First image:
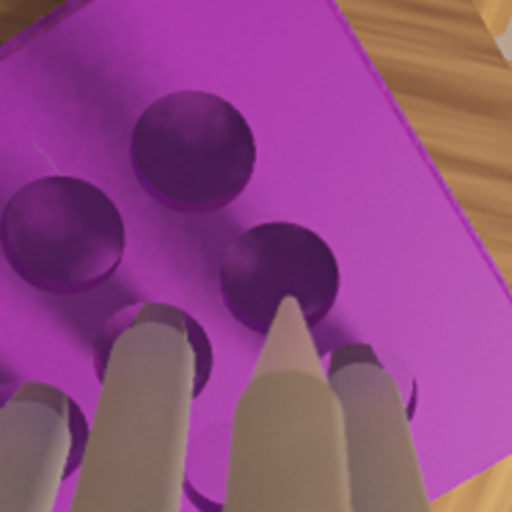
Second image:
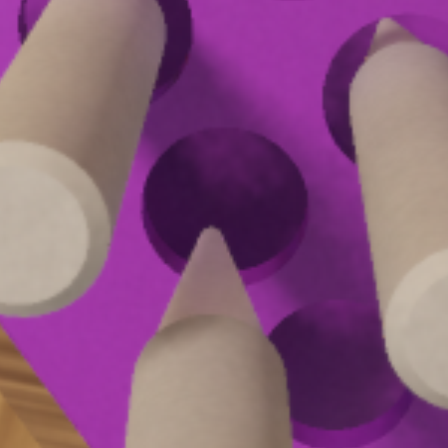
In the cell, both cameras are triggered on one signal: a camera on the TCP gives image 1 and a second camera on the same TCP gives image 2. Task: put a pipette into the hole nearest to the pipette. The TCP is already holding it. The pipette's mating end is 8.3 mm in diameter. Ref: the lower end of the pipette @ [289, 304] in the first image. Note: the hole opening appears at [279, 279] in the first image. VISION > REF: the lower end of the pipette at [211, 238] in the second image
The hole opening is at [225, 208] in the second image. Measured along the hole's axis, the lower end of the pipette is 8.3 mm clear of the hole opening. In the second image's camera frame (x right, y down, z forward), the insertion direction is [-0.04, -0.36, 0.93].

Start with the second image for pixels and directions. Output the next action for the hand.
It's lined up and straight, so slide it straight in.
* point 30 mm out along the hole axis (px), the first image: [285, 378]
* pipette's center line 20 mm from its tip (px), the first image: [288, 372]
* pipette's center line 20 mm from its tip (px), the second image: [210, 325]
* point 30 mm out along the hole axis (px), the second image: [214, 334]
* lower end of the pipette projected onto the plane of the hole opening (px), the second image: [214, 208]
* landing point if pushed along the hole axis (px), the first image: [287, 280]
